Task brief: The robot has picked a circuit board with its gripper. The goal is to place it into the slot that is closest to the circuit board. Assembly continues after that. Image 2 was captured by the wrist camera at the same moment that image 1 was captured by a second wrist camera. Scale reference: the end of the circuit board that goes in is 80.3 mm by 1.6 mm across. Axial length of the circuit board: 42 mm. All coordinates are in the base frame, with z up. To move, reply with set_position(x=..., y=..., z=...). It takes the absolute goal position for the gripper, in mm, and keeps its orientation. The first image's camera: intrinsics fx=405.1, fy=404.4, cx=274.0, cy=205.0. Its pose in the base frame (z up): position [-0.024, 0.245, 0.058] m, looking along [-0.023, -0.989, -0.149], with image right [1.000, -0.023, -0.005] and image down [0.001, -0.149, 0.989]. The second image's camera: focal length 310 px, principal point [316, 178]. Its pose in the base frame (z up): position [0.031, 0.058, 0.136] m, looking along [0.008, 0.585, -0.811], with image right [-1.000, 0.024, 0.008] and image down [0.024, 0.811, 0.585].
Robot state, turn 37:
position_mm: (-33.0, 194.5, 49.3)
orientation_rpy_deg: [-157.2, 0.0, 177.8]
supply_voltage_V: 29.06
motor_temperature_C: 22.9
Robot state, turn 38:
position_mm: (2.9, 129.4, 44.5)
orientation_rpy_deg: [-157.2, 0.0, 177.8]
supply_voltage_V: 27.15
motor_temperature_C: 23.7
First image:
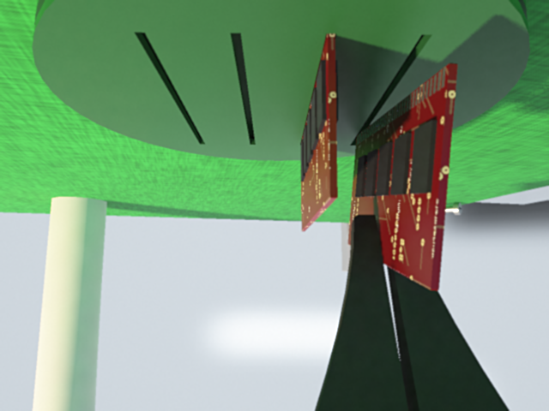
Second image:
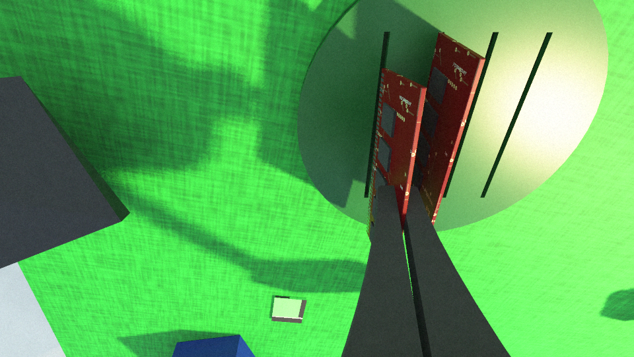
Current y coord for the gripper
129.4
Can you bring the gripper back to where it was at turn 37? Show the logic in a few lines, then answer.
Now at (2.9, 129.4, 44.5)
Move by (-35.9, 65.1, 4.8)
x: 2.9 - 35.9 = -33.0
y: 129.4 + 65.1 = 194.5
z: 44.5 + 4.8 = 49.3
So: set_position(x=-33.0, y=194.5, z=49.3)
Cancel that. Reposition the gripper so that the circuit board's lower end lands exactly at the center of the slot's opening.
set_position(x=2.9, y=116.8, z=38.1)
